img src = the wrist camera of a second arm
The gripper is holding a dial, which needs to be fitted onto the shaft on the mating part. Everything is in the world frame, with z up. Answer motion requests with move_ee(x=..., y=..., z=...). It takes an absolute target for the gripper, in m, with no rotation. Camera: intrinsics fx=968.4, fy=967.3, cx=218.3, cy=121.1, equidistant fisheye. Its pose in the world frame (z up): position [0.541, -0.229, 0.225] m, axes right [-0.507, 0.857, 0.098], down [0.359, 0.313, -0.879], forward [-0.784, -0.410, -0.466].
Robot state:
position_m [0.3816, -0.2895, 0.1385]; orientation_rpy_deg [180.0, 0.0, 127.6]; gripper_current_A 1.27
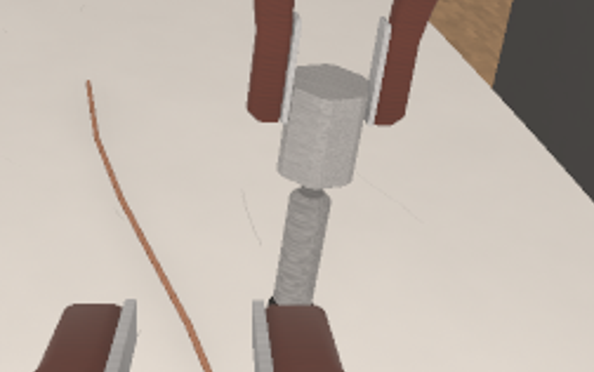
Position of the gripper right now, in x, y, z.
[0.3816, -0.2895, 0.1385]
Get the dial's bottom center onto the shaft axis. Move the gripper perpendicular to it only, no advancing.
move_ee(x=0.3815, y=-0.2894, z=0.1385)
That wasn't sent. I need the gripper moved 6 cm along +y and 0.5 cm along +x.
move_ee(x=0.3866, y=-0.2295, z=0.1385)
